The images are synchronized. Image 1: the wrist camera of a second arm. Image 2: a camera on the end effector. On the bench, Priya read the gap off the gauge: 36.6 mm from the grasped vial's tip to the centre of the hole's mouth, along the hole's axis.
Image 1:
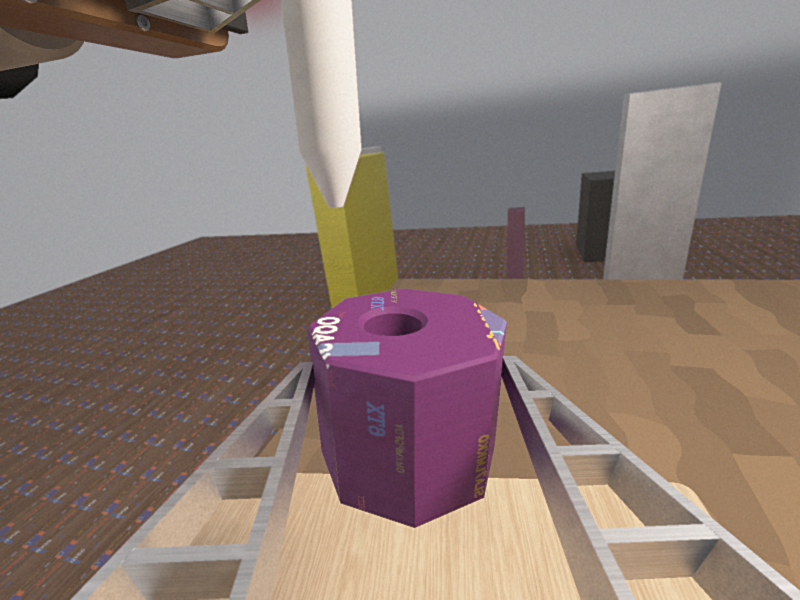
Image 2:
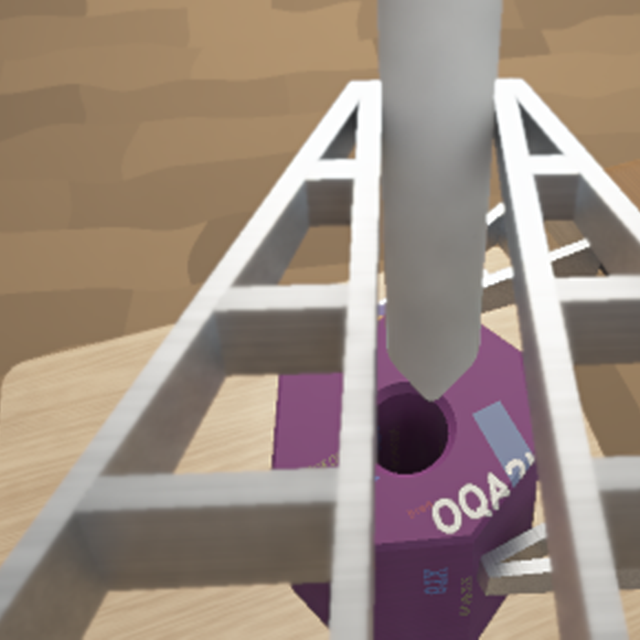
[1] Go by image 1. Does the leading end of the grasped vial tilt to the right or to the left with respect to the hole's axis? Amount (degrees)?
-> right, 1°
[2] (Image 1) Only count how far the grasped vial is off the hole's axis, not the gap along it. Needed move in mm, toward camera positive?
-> 2.5 mm
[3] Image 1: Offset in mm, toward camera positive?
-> -2.5 mm
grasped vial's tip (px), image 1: (336, 206)
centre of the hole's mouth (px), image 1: (392, 320)
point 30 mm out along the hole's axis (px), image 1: (390, 228)
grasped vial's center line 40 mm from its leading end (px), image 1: (320, 46)
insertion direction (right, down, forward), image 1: [0.01, 0.93, 0.37]
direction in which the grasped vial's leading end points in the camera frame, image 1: [0.03, 0.92, 0.38]
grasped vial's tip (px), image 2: (431, 389)
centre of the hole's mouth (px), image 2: (406, 427)
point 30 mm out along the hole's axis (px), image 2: (403, 343)
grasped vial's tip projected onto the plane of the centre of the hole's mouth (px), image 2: (432, 494)
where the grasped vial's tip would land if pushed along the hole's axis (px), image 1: (344, 319)
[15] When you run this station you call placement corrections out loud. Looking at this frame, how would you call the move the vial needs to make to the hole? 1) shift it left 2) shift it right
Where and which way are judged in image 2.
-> 1
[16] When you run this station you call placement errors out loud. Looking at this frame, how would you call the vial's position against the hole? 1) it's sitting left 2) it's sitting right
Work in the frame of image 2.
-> 2
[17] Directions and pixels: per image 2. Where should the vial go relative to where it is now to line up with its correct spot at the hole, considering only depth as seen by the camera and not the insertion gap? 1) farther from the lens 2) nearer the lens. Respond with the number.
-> 1
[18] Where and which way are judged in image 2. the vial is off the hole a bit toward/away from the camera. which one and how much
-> toward, 15.0 mm
